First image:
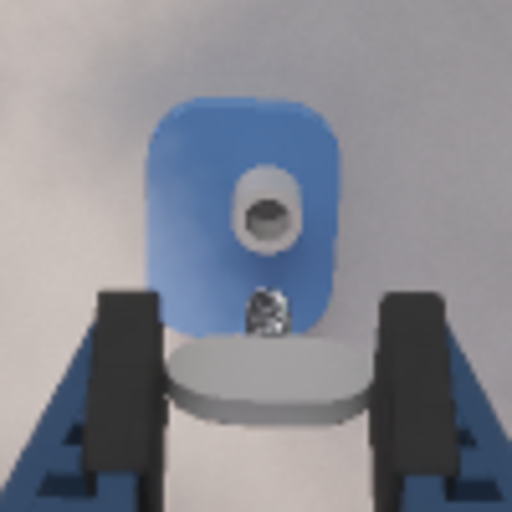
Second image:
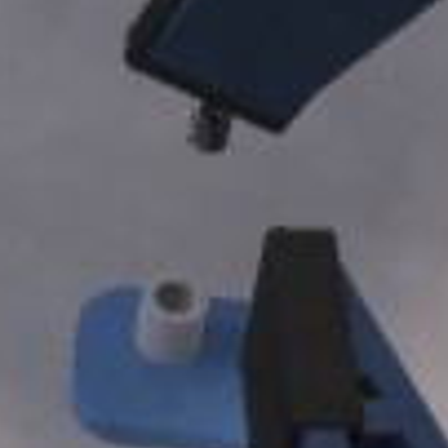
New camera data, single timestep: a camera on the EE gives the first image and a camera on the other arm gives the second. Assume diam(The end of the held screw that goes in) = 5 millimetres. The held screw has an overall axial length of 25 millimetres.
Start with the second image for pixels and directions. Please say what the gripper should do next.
It's lined up and straight, so guide it straight in.
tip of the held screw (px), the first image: (268, 307)
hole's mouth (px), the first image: (267, 220)
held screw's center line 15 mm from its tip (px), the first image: (269, 368)
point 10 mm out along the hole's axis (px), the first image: (267, 250)
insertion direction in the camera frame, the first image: [0.00, -0.51, 0.86]
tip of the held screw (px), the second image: (207, 142)
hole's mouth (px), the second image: (175, 296)
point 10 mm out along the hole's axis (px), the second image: (186, 242)
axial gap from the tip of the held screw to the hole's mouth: 27 mm
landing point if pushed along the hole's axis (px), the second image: (175, 296)
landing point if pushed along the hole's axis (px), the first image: (267, 220)
